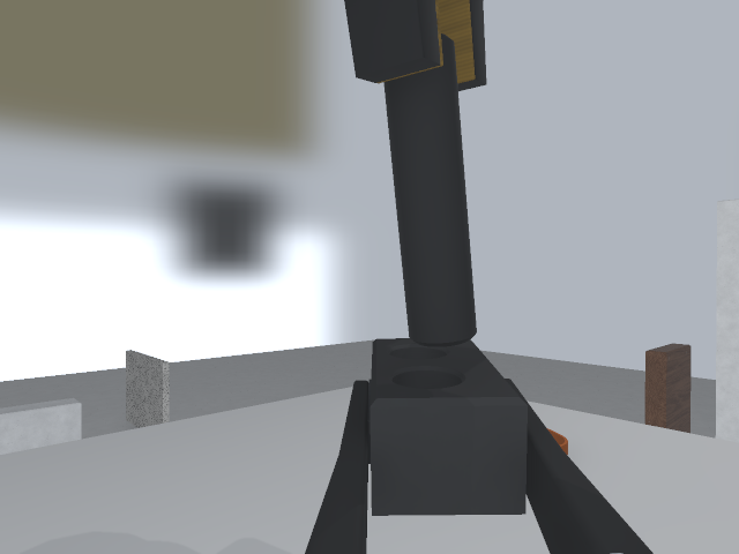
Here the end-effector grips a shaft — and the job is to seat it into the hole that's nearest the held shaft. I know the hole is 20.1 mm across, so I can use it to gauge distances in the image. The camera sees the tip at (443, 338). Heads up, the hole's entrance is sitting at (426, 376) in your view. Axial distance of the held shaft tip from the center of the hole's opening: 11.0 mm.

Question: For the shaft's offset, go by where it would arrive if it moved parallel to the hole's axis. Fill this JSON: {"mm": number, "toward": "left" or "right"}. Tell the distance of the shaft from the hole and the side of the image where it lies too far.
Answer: {"mm": 5, "toward": "right"}
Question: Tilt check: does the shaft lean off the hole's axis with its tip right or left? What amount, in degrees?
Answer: right, 5 deg
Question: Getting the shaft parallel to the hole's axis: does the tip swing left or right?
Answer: left
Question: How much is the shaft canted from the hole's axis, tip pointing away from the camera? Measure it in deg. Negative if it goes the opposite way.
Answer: +3
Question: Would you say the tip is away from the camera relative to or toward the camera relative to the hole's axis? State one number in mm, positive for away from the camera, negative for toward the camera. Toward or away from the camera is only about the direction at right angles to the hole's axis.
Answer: +1
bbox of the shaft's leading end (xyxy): [414, 330, 471, 347]
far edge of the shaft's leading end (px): (442, 331)
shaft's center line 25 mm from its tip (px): (435, 252)
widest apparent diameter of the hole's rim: 69 px
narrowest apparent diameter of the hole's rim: 20 px
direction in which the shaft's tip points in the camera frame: [0.11, 0.98, 0.15]
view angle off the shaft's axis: 74 deg
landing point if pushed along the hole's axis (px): (443, 375)
